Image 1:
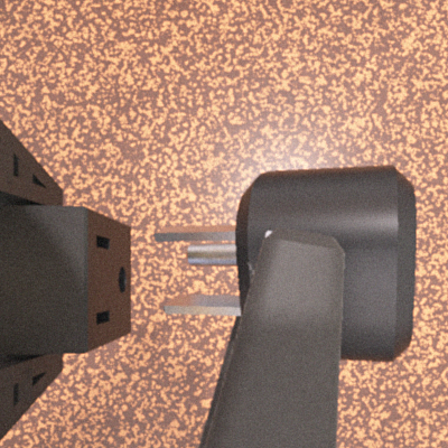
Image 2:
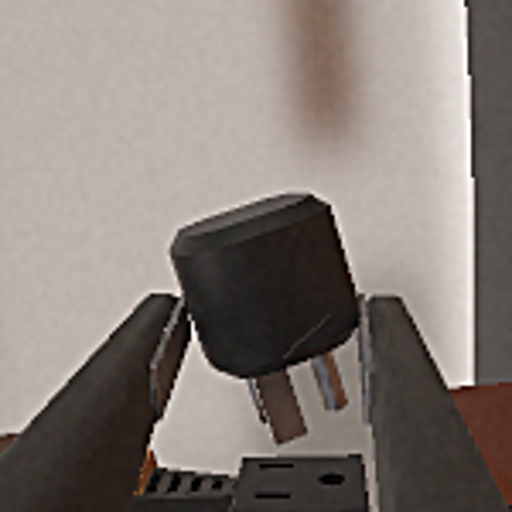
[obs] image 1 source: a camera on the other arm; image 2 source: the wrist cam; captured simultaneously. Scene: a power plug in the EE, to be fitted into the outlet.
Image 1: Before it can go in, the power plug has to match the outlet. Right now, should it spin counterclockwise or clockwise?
clockwise

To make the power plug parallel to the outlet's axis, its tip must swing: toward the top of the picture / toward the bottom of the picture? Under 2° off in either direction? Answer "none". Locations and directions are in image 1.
none

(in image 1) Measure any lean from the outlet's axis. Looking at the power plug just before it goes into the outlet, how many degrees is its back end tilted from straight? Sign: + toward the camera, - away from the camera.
+15.0°

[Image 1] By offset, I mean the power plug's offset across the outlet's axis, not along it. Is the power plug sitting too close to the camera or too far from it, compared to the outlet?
Too far

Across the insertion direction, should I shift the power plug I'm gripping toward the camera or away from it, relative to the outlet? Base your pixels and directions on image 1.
I should shift it toward the camera.
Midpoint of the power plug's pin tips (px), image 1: (177, 262)
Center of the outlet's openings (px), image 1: (112, 279)
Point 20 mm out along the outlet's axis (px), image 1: (223, 279)
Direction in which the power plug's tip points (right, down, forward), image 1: [-0.98, -0.01, 0.22]
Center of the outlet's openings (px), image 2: (301, 480)
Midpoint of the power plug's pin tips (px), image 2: (308, 418)
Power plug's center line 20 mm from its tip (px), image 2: (277, 322)
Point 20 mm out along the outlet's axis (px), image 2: (297, 382)
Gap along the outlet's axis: 11 mm
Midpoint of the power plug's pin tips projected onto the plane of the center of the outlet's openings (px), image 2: (310, 472)
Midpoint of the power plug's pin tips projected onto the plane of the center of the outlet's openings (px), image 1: (115, 262)

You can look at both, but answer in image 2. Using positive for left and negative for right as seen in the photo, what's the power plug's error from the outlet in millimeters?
-2 mm

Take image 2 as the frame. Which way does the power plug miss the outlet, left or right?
right
